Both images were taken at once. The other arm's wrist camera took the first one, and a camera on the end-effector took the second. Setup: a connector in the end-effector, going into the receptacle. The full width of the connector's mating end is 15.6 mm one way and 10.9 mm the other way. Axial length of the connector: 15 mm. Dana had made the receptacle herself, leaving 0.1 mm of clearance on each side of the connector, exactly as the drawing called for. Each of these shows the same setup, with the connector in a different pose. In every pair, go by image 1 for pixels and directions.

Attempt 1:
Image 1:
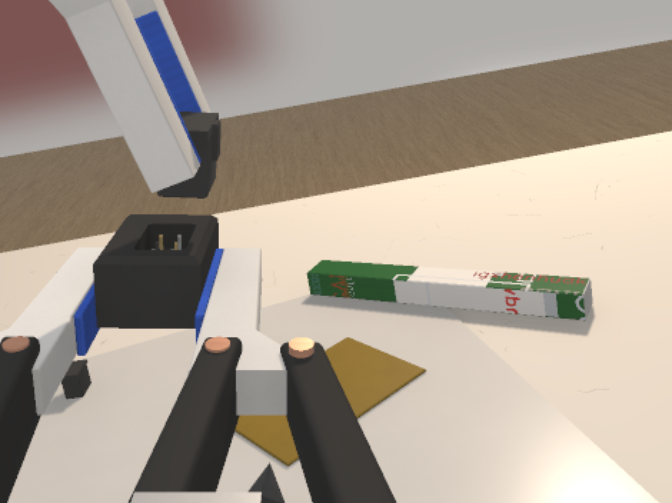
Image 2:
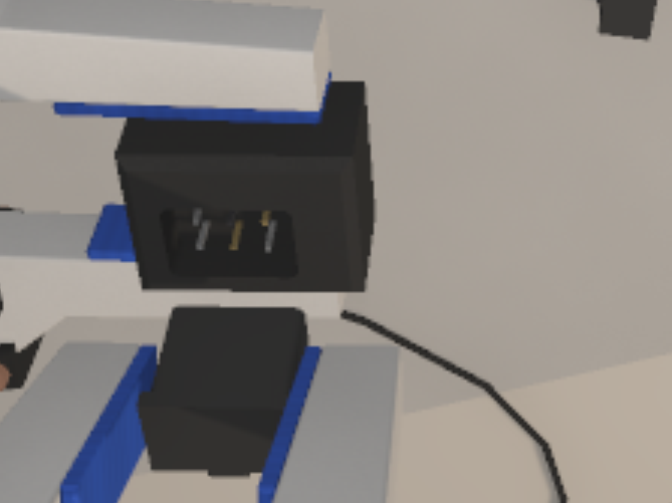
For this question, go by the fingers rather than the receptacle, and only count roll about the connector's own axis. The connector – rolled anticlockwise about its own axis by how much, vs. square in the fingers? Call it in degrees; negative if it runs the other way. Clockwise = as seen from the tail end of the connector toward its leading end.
0
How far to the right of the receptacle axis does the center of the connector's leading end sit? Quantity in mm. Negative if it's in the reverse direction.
5.1
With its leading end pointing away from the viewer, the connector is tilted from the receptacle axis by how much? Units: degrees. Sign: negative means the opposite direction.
1
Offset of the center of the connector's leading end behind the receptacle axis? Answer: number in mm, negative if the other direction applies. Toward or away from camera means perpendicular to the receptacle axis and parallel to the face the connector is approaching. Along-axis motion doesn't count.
1.9
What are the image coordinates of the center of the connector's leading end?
[187, 186]
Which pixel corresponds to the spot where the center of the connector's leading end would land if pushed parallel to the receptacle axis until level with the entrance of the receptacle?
[189, 231]

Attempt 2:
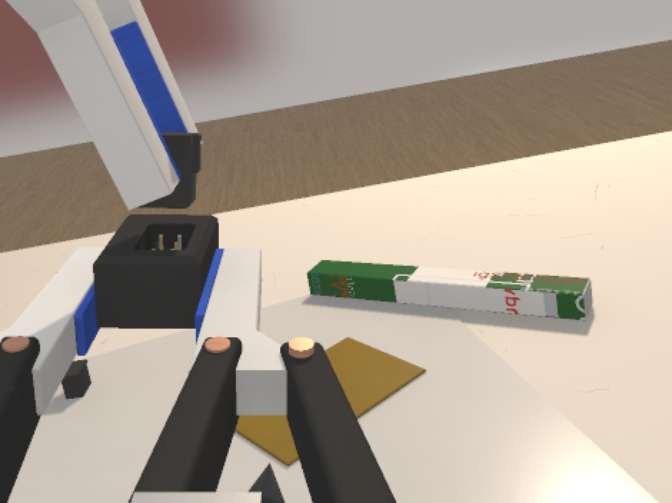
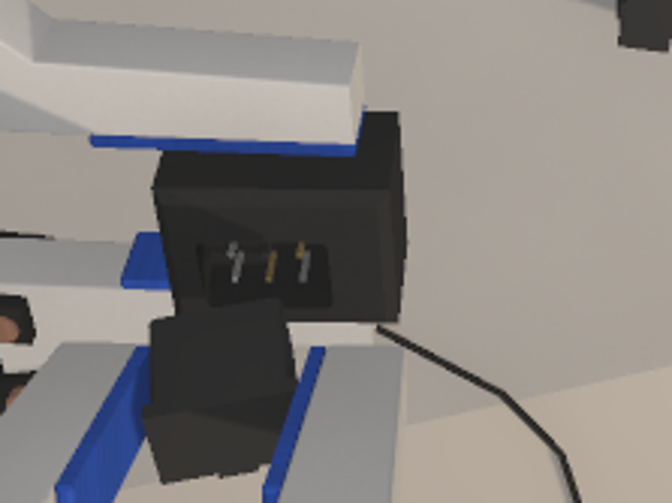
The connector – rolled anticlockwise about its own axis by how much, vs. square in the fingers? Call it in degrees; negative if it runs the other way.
3
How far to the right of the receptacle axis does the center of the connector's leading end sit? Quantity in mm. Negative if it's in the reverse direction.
0.5
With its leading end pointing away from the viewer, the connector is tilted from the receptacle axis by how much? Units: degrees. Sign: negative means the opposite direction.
-12
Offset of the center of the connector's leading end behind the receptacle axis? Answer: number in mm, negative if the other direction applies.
-4.1
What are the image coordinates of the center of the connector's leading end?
[167, 203]
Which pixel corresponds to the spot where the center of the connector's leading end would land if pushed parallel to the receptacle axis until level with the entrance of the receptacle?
[168, 243]

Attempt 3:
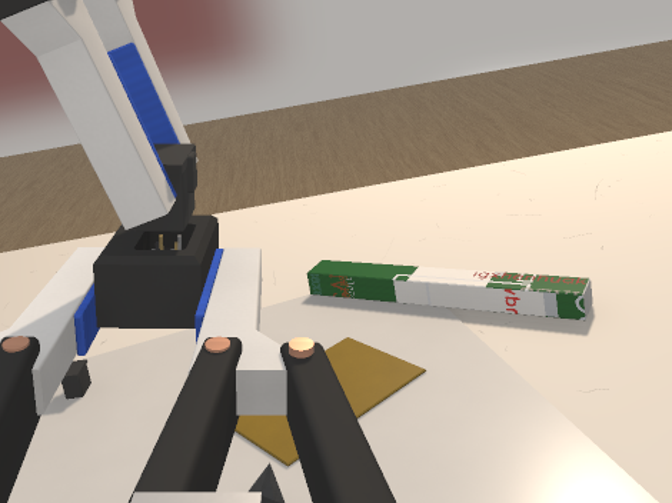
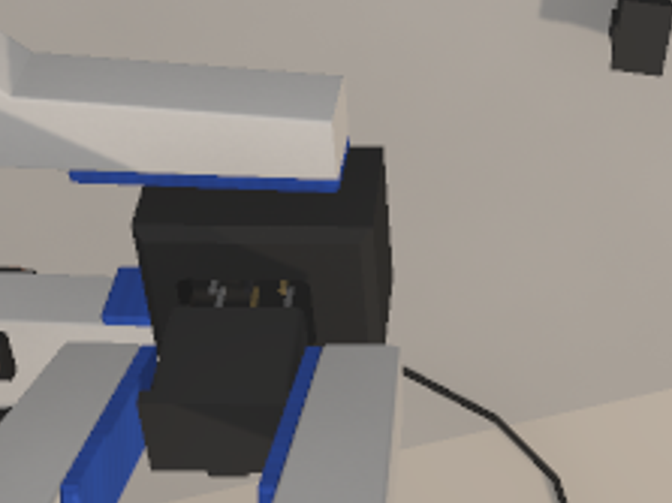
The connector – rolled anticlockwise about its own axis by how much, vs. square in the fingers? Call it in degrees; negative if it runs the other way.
0
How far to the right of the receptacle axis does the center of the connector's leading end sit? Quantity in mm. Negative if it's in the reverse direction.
0.0
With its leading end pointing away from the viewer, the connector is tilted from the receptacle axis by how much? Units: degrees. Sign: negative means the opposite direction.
0
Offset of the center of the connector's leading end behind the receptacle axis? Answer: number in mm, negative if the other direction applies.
0.0
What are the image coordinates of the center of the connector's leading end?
[165, 219]
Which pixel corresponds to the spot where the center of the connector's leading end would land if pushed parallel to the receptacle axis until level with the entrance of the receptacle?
[166, 236]

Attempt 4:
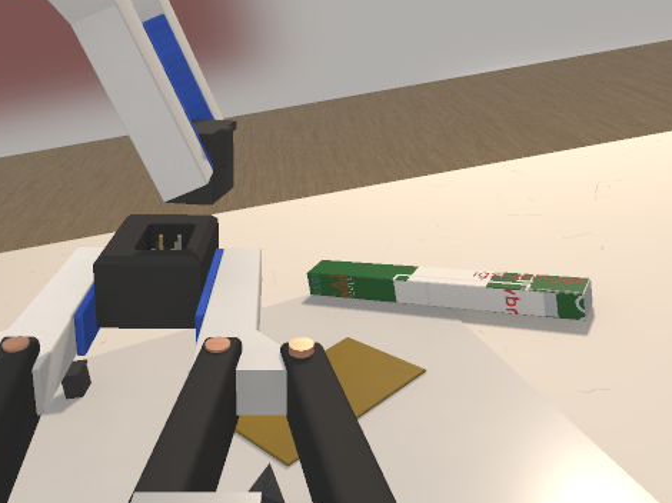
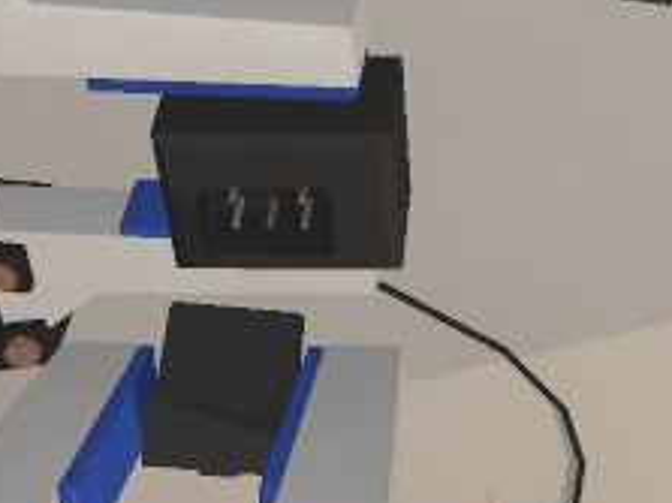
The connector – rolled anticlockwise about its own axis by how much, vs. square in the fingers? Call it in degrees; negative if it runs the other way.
-11
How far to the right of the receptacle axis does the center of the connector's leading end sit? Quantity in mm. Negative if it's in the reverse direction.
7.6
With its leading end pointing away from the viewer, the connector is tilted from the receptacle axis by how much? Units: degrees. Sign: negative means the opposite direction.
-3
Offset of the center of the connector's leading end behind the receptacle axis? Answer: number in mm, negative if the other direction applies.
-4.6
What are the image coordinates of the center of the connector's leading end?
[200, 194]
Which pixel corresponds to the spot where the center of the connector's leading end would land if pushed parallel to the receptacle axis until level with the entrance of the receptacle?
[201, 241]

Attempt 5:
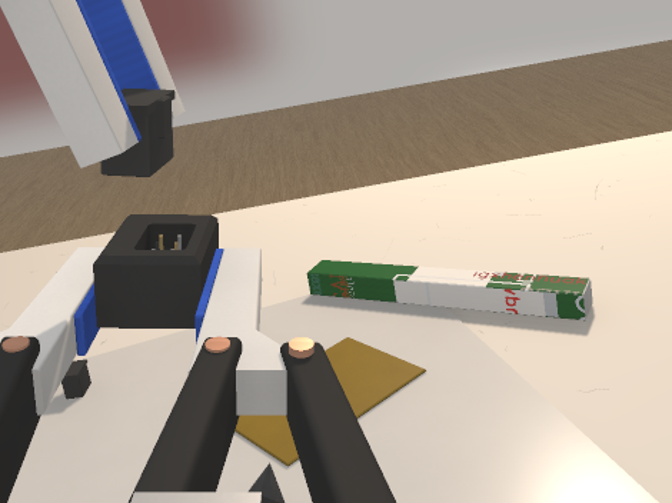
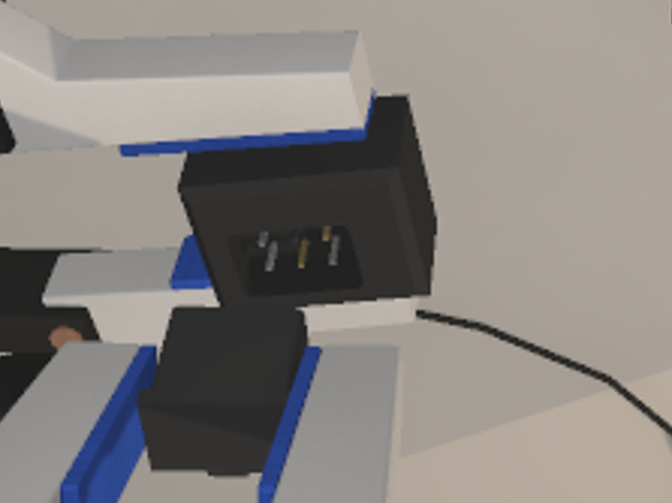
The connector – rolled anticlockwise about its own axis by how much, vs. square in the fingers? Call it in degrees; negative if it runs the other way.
0
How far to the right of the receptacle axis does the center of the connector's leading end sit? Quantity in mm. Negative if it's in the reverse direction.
-5.2
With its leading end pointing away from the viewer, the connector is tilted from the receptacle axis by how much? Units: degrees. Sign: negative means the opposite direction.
0
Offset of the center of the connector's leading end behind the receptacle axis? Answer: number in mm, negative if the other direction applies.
-1.9
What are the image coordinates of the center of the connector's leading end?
[138, 166]
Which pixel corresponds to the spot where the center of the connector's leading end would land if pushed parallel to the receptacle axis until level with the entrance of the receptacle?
[142, 241]

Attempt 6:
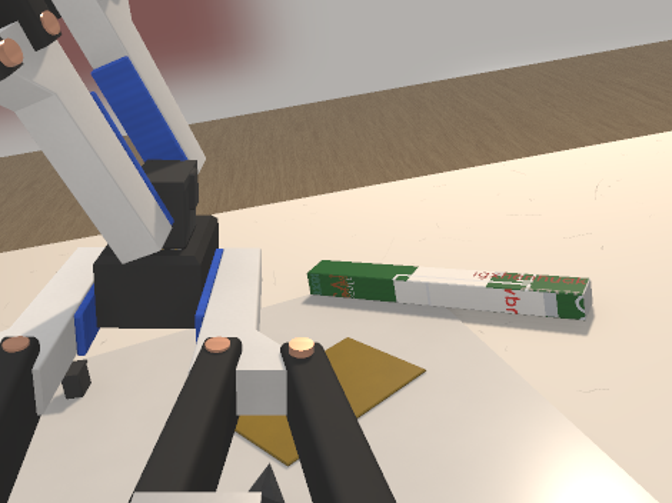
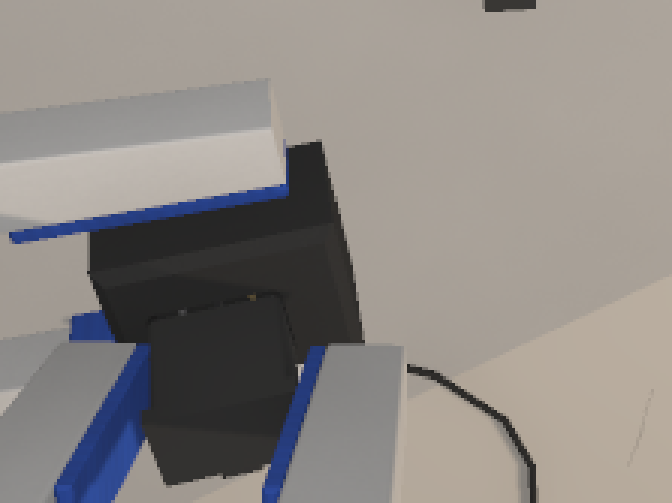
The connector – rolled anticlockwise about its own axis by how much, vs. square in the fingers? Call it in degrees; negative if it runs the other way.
5
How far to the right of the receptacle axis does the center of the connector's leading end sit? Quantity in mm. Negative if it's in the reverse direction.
0.1
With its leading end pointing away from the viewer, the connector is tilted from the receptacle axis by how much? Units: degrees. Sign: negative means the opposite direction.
0
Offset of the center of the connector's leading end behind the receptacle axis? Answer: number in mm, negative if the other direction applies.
-0.1
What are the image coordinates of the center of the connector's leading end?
[166, 235]
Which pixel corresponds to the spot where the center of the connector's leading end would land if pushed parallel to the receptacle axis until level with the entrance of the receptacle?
[166, 236]
